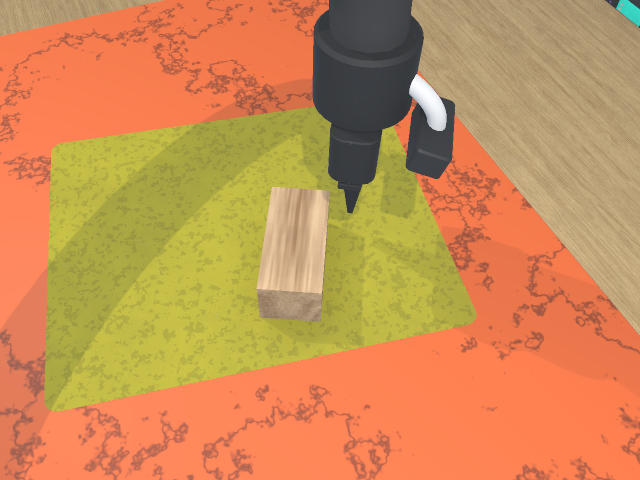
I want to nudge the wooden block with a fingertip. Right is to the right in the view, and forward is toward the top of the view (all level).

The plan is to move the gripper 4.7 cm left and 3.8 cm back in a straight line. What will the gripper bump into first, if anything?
The wooden block
